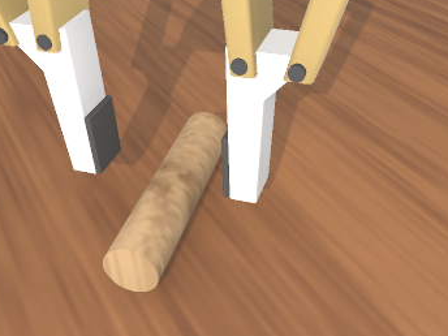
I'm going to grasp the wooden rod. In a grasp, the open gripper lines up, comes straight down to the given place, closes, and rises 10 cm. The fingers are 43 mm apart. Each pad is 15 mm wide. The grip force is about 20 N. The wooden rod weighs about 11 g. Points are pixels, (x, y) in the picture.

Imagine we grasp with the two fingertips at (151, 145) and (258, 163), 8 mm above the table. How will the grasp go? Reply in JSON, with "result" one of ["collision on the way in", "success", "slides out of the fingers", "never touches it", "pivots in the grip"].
{"result": "success"}
